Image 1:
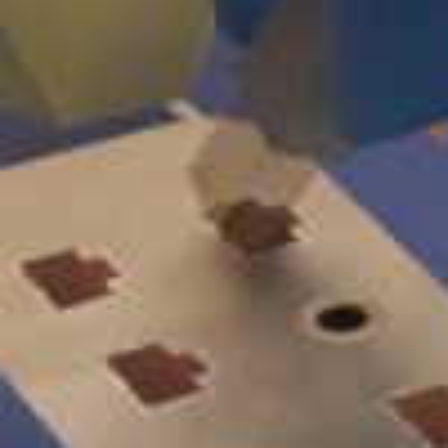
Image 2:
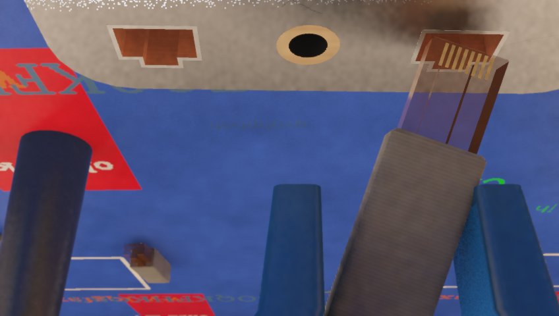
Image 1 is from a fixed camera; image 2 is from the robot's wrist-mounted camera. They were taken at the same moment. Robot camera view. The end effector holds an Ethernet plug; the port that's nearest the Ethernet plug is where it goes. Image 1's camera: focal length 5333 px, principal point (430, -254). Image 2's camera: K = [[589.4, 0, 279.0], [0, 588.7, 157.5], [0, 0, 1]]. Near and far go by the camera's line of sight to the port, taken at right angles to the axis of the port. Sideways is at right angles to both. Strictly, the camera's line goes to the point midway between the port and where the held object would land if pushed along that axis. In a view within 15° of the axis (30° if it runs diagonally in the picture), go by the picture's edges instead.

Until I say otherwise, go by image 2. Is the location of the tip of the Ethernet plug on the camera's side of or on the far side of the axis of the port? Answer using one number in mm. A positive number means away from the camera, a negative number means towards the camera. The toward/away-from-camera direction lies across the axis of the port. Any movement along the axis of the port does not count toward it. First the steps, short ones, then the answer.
Image 2: leading end at (466, 52), port at (458, 47)
Image 1: leading end at (225, 210), port at (250, 226)
Let g be the gap along the axis, d the offset away from image 2's camera, and s the offset to the right in image 2
s ≈ 1.0 mm
In image 2 it looks 0.9 mm out along the axis: 0.81 g + 0.58 d = 0.9
In image 1 it looks -2.8 mm across the axis (right is positive): 0.69 d - 0.72 s = -2.8
Solving: g = 3.3 mm, d = -3.0 mm
=> -3.0

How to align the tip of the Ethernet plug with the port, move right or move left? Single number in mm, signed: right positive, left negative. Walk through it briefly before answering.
Leading end at (466, 52), port at (458, 47)
Gap along the axis ≈ 3.3 mm
Pushed straight in, it lands at (463, 35)
Its miss has a component of 7.0 px right
Scale that way ≈ 6.68 px/mm
Offset = 7.0 / 6.68 = 1.0 mm
=> -1.0

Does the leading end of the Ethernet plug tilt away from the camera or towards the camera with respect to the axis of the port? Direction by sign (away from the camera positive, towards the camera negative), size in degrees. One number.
-18

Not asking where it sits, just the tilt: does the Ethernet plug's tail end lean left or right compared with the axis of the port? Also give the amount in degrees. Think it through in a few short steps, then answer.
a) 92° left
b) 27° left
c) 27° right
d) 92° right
Leading end at (466, 52)
30 mm back along its center line: (401, 237)
If it were straight, that would be at (499, 238)
The difference has a component of 100.2 px left
At about 7.29 px/mm, that's 100.2 / 7.29 = 13.7 mm
Its tail end leans asin(13.7 / 30) = 27° that way, so its leading end points right
=> b

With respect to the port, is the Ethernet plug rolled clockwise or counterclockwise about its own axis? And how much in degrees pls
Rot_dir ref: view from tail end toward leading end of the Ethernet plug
Counterclockwise, 1°

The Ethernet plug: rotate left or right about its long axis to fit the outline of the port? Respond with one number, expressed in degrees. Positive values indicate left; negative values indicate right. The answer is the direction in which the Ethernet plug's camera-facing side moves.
-1
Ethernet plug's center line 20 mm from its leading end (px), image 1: (308, 86)
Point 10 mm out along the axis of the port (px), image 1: (246, 151)
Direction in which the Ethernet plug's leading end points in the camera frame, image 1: [-0.49, 0.75, 0.45]
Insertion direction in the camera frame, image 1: [0.04, 0.91, 0.42]
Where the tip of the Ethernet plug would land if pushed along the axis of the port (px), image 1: (226, 234)
